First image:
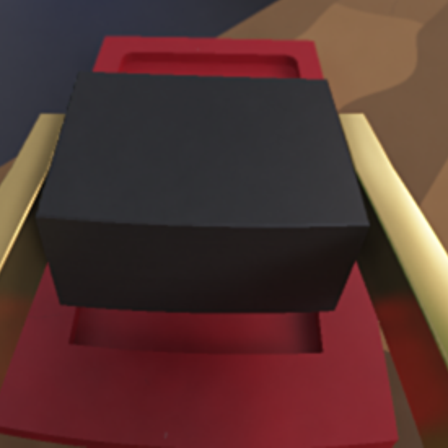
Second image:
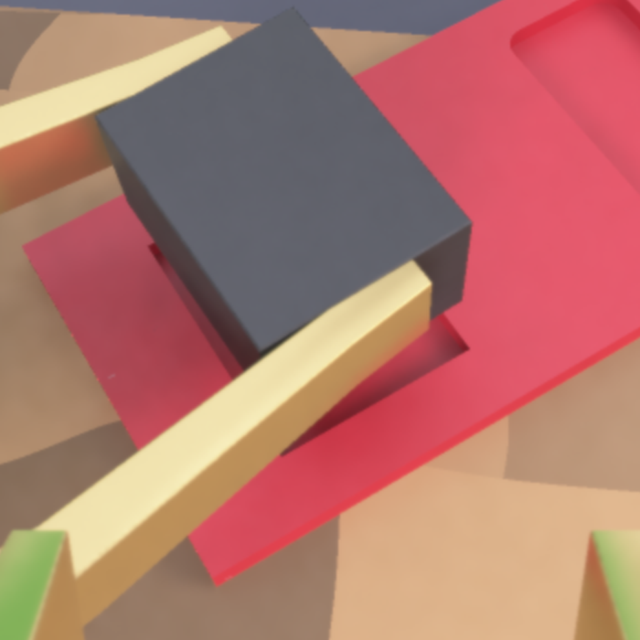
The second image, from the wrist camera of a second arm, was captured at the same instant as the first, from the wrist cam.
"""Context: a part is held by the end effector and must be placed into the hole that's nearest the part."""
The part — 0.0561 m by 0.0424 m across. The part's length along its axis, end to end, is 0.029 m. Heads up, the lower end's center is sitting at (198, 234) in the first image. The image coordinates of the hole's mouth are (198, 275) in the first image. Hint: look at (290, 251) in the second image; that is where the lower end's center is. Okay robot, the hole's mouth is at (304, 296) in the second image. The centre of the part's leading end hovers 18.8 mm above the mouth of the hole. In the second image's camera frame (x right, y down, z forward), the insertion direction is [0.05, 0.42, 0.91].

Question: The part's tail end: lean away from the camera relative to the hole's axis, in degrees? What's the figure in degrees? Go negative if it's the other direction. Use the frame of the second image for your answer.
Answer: -2.6
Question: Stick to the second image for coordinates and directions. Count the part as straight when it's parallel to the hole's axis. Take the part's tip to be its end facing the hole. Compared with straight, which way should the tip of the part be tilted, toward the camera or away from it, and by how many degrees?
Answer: Toward the camera, 2.6°
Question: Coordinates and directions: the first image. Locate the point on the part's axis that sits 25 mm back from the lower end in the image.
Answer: (203, 155)
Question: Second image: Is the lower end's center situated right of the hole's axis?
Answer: no
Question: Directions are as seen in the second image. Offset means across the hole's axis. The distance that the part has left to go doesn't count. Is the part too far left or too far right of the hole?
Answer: left
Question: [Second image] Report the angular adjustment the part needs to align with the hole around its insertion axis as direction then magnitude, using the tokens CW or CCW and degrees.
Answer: CW 2.1
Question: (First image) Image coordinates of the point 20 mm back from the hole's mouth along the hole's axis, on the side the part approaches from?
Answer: (198, 225)
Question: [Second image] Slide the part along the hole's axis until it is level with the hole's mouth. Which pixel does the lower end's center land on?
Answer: (297, 299)
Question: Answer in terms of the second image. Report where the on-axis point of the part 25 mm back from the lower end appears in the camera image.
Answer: (279, 180)
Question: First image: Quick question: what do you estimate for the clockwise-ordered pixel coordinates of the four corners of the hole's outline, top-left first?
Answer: (98, 206), (306, 211), (323, 353), (68, 344)
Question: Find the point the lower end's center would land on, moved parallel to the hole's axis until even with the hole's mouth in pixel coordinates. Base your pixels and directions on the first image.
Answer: (198, 280)
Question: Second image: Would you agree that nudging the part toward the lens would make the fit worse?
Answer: Yes
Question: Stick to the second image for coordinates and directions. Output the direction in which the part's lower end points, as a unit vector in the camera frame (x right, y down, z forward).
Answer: [0.05, 0.38, 0.92]
